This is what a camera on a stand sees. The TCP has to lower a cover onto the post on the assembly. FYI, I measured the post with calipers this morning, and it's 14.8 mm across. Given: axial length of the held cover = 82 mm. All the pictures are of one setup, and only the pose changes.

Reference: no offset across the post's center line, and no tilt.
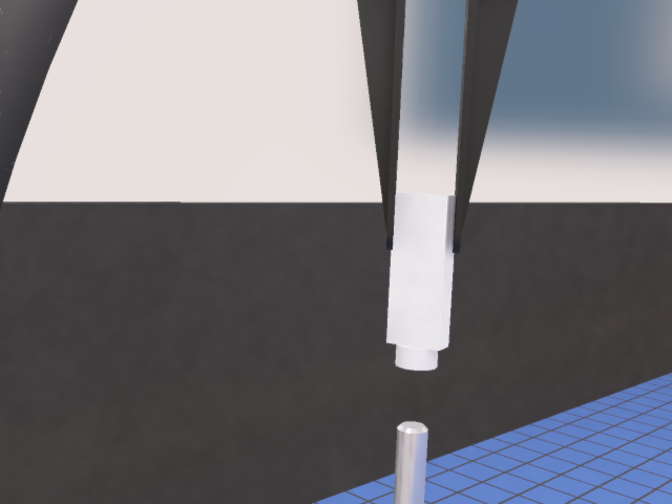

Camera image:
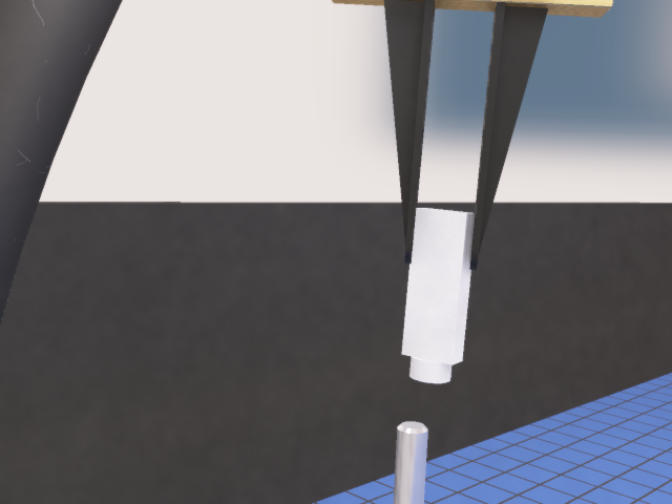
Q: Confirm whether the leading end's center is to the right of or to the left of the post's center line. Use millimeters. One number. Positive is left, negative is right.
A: -6.9

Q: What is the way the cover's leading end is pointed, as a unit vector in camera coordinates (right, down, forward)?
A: [-0.08, 0.99, 0.11]

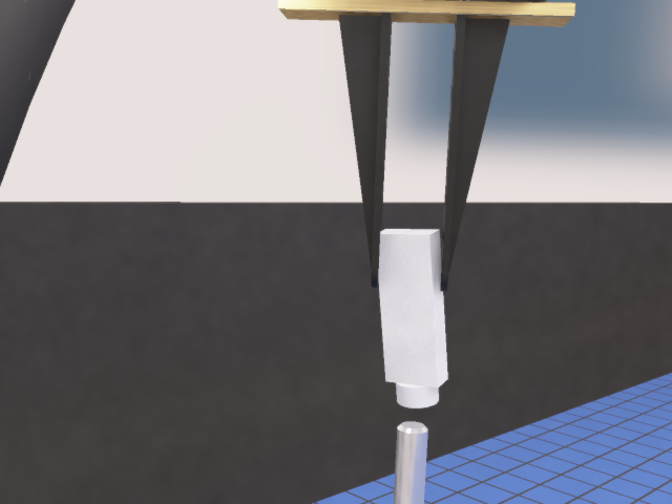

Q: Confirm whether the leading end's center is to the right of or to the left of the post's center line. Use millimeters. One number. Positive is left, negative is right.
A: -1.8

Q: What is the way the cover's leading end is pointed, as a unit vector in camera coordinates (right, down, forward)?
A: [0.08, 0.98, 0.20]

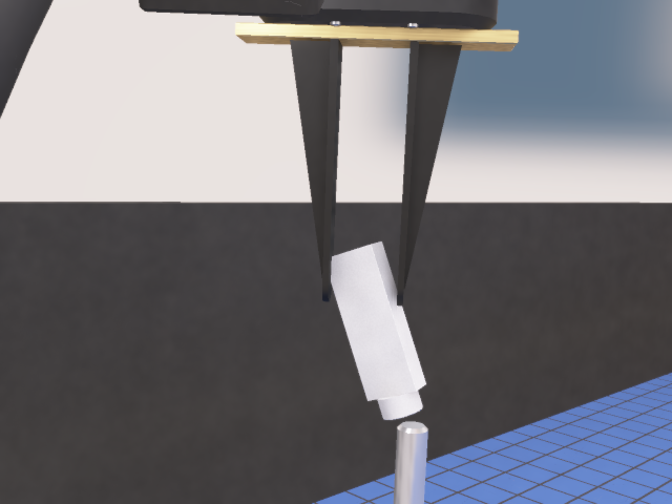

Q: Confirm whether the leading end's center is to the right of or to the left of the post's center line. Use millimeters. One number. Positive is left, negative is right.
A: +4.9

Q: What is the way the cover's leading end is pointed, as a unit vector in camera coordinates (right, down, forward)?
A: [0.30, 0.96, -0.01]

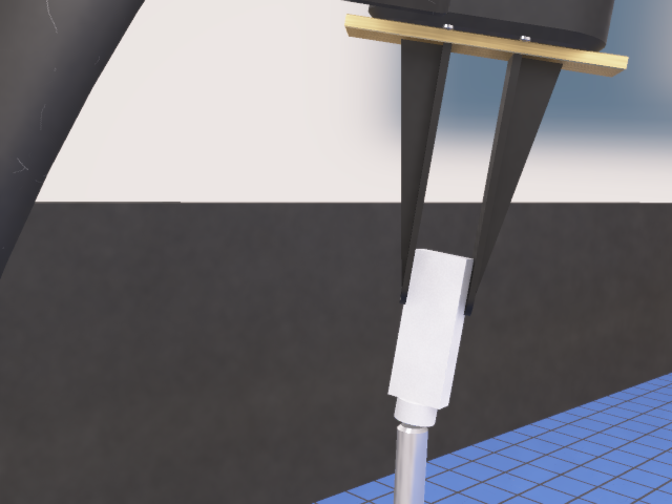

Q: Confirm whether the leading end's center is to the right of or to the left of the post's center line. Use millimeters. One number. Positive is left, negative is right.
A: -0.6

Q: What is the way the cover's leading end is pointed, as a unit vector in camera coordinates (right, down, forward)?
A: [-0.17, 0.98, 0.09]

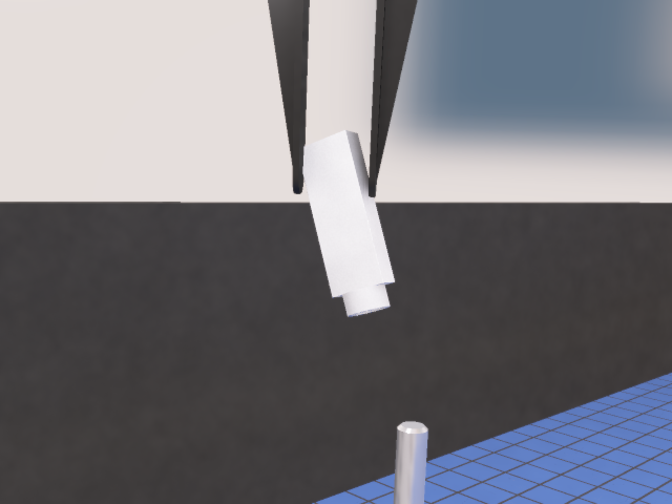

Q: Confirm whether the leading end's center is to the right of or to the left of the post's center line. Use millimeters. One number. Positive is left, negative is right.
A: +23.2

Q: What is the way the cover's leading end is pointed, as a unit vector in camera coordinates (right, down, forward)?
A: [0.23, 0.96, -0.14]

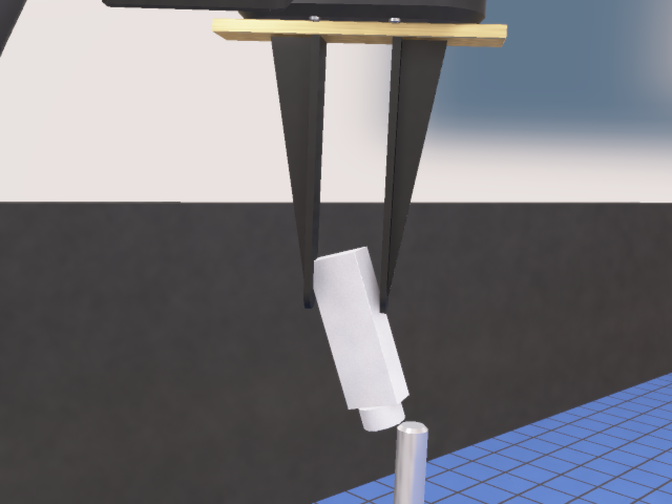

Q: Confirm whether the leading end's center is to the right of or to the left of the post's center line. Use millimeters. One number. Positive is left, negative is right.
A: +13.4

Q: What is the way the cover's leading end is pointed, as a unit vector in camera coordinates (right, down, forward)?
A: [0.28, 0.96, 0.08]

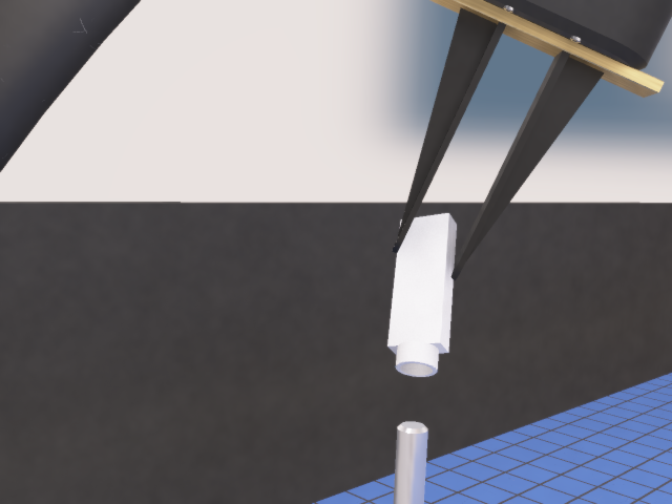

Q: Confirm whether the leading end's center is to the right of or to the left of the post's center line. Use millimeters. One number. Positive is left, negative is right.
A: -0.2

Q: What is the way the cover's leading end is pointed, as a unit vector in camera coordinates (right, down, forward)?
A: [-0.13, 0.87, -0.47]
